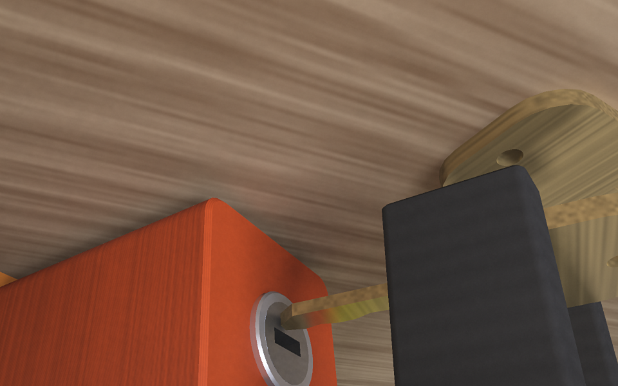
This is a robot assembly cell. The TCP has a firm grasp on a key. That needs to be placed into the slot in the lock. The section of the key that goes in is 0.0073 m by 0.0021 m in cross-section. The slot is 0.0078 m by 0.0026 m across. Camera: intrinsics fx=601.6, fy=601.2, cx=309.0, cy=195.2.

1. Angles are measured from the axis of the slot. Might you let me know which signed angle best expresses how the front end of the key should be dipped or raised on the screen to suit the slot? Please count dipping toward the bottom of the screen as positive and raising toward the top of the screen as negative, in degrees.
+5°
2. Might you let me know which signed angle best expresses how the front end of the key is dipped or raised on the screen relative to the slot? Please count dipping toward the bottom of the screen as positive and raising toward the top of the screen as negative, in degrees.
-5°
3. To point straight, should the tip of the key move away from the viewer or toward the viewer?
away
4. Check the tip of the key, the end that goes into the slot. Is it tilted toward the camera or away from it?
Toward the camera
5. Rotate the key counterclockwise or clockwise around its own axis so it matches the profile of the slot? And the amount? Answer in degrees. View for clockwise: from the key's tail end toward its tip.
1 deg clockwise
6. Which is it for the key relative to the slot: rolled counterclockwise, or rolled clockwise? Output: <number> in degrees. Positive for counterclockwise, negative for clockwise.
1
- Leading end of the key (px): (283, 321)
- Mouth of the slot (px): (287, 342)
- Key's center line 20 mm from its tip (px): (404, 296)
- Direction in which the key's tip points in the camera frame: [-0.93, 0.25, 0.25]
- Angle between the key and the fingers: 94 deg
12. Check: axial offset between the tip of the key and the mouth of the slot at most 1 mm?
Yes
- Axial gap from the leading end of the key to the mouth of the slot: 0.3 mm
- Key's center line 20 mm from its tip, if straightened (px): (397, 286)
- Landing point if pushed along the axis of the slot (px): (281, 322)
